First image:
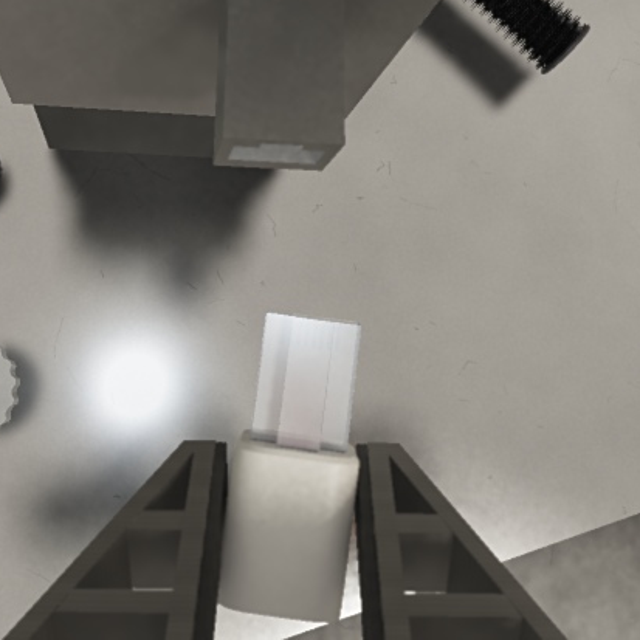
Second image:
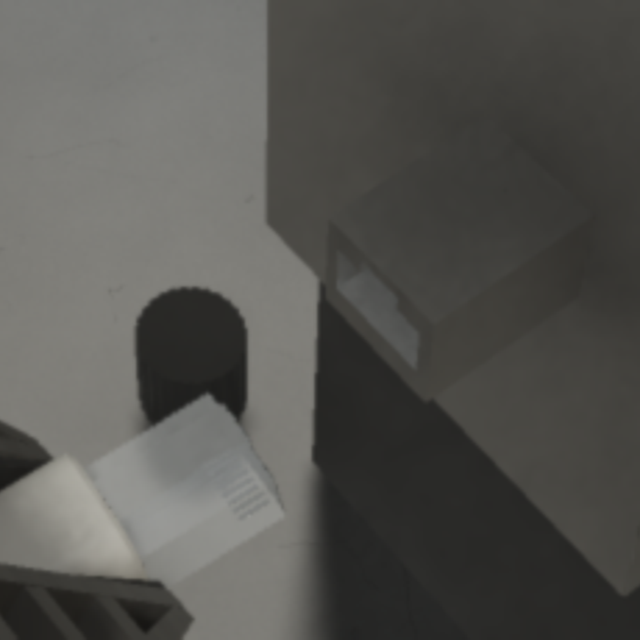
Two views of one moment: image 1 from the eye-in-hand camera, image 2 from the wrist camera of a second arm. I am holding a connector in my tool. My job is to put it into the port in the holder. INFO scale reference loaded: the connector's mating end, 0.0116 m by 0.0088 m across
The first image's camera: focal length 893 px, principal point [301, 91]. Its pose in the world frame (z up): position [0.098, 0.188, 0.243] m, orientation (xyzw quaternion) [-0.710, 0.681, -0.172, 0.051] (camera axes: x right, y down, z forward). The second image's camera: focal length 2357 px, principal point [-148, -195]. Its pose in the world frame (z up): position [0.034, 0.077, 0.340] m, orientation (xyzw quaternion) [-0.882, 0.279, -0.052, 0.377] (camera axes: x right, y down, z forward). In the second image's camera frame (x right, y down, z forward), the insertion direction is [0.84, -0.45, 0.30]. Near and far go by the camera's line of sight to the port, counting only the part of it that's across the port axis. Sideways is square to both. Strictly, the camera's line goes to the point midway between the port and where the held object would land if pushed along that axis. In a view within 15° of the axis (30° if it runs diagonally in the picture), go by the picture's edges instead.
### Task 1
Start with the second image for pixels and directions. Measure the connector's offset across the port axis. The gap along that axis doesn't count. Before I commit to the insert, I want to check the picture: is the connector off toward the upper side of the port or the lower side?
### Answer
It's off toward the lower side in the picture.
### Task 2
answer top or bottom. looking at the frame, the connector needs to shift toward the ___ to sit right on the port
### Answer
top
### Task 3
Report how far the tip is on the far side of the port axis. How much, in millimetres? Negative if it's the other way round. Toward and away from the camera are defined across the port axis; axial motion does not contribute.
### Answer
-2.8
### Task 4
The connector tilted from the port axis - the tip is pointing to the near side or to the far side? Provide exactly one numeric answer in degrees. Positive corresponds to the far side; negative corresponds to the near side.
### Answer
-8
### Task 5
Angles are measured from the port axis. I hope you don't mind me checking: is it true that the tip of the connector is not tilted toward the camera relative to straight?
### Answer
No
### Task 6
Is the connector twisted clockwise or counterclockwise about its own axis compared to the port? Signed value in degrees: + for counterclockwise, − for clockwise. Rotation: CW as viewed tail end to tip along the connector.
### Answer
9
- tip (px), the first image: [313, 316]
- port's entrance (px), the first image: [275, 155]
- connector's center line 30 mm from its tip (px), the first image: [280, 576]
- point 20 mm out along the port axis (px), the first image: [272, 310]
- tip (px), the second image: [248, 453]
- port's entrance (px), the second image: [377, 310]
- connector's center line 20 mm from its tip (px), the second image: [71, 560]
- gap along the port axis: 20.7 mm
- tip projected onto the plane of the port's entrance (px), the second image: [412, 341]
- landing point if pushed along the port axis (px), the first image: [315, 156]
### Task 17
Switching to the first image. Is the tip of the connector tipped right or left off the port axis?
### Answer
right
